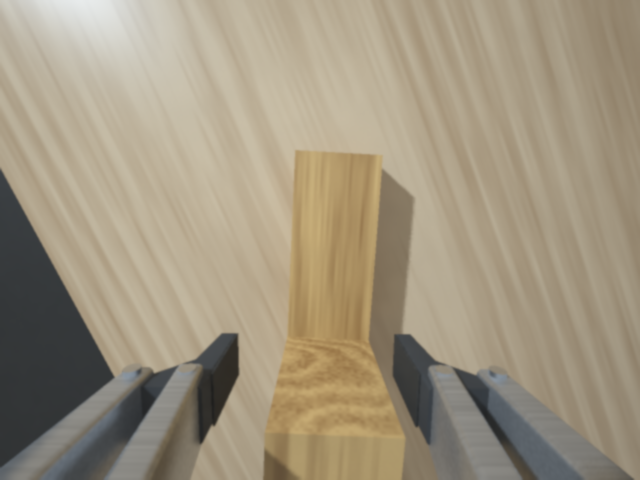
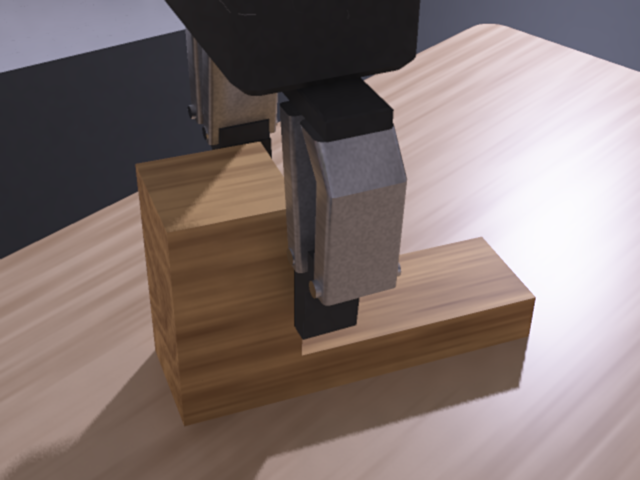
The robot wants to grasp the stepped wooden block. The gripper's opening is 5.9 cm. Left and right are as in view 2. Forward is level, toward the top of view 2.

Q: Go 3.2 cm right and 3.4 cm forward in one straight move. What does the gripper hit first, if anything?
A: Nothing
